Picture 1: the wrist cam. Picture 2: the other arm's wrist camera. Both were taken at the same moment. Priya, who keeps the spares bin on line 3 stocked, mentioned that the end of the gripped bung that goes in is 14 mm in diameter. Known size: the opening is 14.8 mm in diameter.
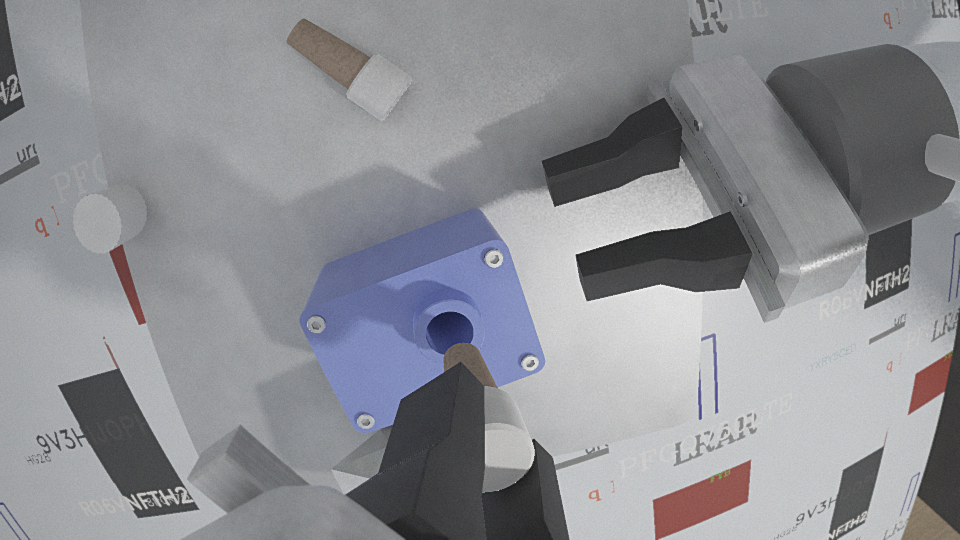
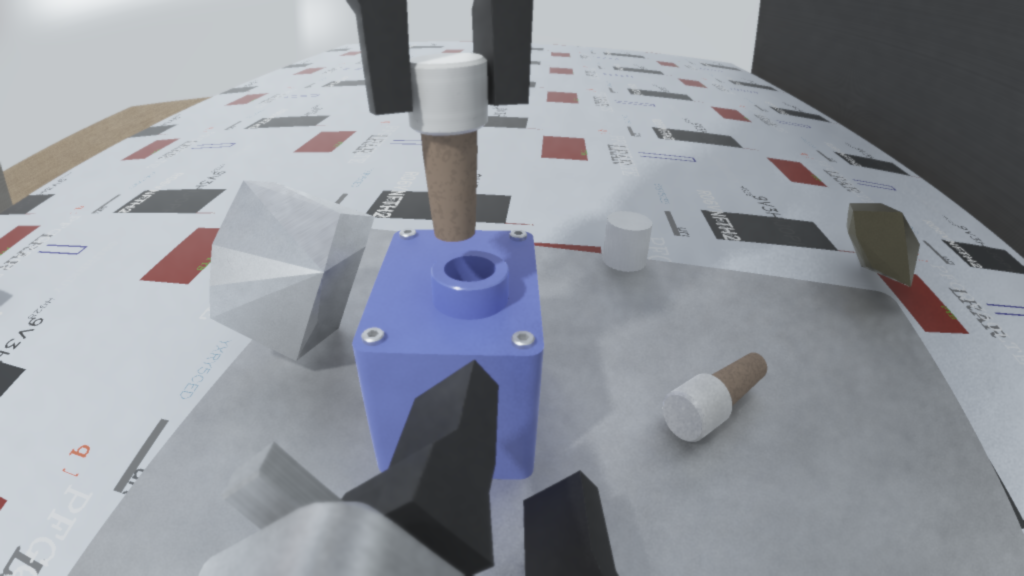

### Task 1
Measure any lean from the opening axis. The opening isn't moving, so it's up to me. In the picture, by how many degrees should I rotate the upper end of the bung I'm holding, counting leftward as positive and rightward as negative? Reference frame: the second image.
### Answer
-2°
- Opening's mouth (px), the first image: (449, 333)
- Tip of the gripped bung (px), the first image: (462, 359)
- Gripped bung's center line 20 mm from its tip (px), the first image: (472, 396)
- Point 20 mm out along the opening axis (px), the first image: (456, 363)
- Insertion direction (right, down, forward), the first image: [-0.14, -0.30, 0.94]
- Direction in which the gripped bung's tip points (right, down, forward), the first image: [-0.16, -0.33, 0.93]
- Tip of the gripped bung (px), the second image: (454, 232)
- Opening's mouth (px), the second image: (469, 268)
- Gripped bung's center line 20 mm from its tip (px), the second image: (450, 162)
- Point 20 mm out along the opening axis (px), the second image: (469, 203)
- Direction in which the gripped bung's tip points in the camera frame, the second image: [0.01, 0.84, 0.54]
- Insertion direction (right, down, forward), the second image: [-0.03, 0.85, 0.53]
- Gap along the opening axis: 11.9 mm
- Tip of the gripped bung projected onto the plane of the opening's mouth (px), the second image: (456, 270)
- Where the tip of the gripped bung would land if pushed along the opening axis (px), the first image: (458, 342)
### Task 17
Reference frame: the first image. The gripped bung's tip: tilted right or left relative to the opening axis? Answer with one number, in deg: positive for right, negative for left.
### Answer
-1
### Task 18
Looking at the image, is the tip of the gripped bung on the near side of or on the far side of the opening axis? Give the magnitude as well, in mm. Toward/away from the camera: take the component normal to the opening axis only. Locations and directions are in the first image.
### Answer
3.6 mm to the far side
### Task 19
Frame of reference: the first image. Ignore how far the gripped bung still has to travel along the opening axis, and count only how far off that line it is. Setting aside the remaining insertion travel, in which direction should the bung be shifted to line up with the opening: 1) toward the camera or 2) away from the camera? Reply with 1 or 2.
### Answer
1
